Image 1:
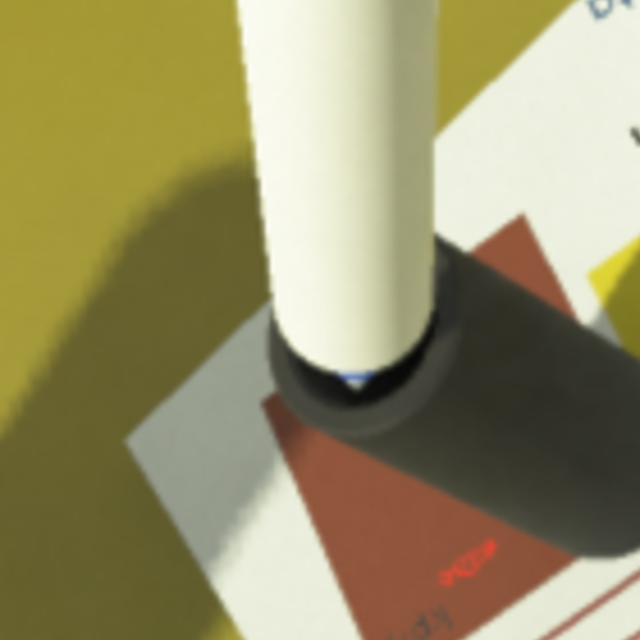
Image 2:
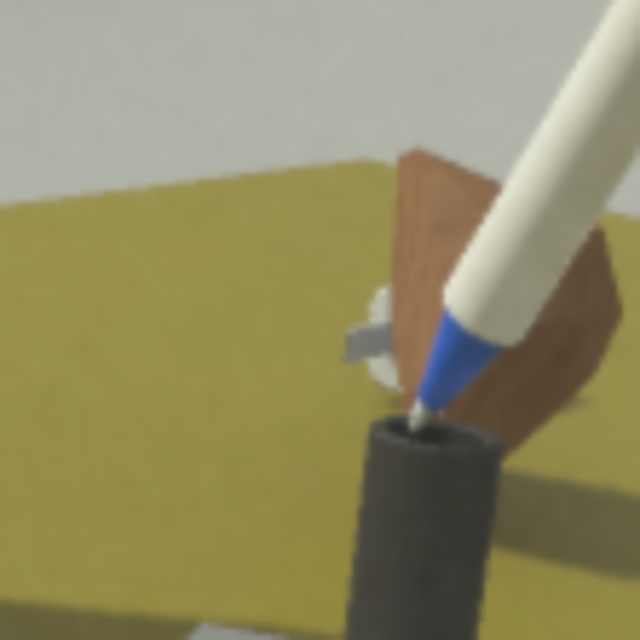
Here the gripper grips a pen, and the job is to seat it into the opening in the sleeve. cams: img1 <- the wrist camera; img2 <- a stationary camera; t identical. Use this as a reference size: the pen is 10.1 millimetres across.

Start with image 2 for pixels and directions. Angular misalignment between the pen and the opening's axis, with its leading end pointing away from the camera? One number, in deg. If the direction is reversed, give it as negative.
21
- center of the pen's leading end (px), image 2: (411, 431)
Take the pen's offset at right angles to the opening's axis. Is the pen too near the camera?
Yes
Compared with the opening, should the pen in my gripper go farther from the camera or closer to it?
It should go farther from the camera.
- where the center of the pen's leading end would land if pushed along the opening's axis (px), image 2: (411, 434)
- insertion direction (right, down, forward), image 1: [0.49, 0.45, 0.75]
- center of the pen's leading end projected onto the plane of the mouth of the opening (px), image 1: (360, 380)
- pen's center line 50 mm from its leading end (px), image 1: (343, 104)
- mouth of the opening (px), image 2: (437, 432)
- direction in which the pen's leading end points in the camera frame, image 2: [-0.49, 0.62, 0.61]
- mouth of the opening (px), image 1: (361, 322)
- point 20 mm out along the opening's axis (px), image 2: (460, 258)
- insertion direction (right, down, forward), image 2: [-0.16, 0.92, 0.37]
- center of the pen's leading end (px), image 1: (357, 379)
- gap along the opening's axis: 0.4 mm
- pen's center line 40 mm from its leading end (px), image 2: (581, 153)
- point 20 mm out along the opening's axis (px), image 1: (206, 235)
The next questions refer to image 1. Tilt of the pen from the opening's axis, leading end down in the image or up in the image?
down
